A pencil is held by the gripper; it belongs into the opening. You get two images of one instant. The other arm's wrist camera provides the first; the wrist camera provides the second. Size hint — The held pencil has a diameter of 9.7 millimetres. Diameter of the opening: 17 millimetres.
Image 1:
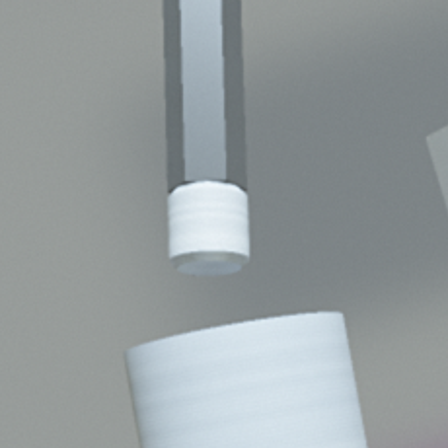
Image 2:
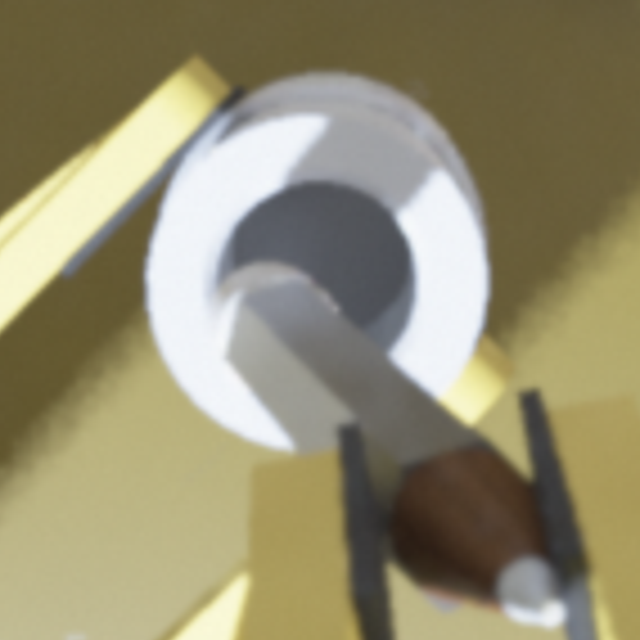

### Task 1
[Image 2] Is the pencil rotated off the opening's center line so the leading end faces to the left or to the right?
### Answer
Left

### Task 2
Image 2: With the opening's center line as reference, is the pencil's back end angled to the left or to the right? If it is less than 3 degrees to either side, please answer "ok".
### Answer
Right

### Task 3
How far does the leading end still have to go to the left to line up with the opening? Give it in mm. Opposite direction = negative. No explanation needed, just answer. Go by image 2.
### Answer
-4.1

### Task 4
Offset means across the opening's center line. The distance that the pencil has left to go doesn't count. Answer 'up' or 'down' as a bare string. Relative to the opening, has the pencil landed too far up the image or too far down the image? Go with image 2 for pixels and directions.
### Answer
down

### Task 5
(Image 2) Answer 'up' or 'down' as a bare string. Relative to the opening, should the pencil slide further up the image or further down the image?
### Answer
up

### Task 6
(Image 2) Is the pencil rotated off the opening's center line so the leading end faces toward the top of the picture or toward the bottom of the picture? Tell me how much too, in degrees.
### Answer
Up, 2 degrees

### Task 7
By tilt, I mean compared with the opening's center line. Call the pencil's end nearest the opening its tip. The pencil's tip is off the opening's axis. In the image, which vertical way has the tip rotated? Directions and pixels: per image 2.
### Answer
Up
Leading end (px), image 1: (209, 268)
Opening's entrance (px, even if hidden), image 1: (233, 334)
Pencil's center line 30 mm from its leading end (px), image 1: (202, 31)
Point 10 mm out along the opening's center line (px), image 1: (219, 255)
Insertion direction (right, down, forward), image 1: [0.18, 0.98, -0.03]
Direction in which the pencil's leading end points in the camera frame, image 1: [0.04, 0.99, -0.14]
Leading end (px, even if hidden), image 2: (264, 322)
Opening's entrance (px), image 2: (317, 283)
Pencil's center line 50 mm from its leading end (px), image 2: (377, 436)
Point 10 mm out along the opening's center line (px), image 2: (315, 296)
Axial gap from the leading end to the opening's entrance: 8.0 mm
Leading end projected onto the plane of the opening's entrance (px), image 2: (267, 310)
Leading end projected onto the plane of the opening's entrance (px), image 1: (221, 333)
